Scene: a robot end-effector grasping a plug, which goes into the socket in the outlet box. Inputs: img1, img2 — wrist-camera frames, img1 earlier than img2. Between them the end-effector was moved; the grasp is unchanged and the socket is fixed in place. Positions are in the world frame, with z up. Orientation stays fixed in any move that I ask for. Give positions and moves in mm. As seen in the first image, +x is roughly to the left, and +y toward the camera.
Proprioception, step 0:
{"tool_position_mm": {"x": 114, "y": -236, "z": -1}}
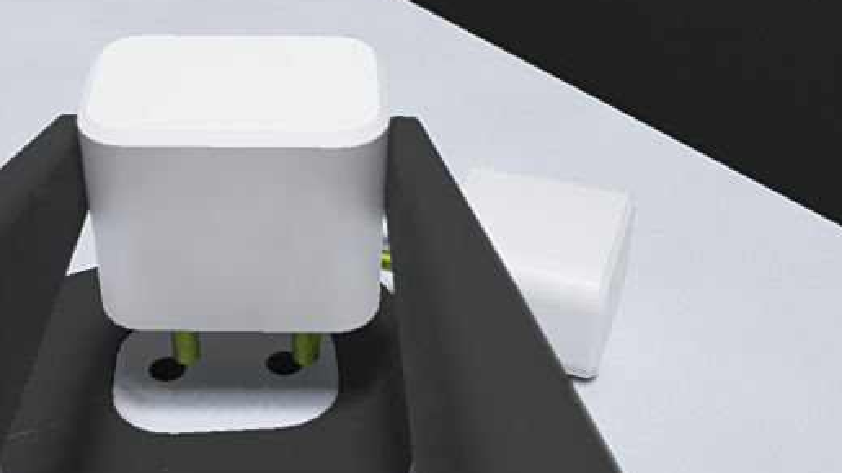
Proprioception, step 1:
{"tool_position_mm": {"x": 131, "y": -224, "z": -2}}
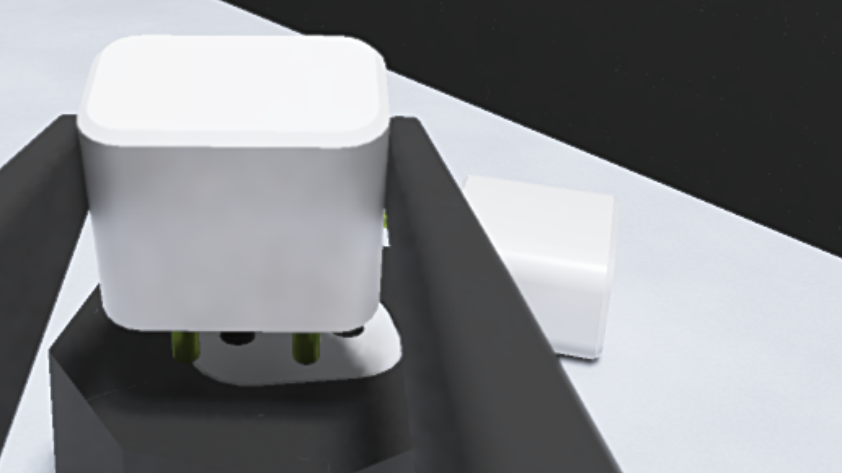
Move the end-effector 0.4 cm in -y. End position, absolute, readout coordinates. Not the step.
{"x": 131, "y": -228, "z": -2}
